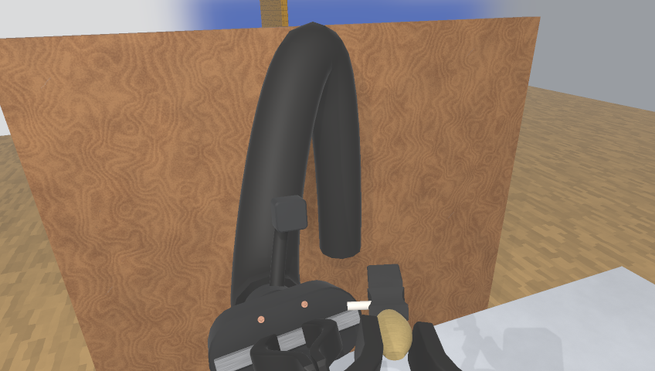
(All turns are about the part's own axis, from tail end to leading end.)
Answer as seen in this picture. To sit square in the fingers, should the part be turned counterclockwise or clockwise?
Clockwise
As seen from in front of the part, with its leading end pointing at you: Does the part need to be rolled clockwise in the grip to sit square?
No
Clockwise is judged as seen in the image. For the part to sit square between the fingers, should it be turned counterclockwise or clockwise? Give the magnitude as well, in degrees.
Clockwise, 12.7°
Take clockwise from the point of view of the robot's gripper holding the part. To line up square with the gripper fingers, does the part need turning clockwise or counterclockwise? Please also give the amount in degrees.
Clockwise, 12.7°
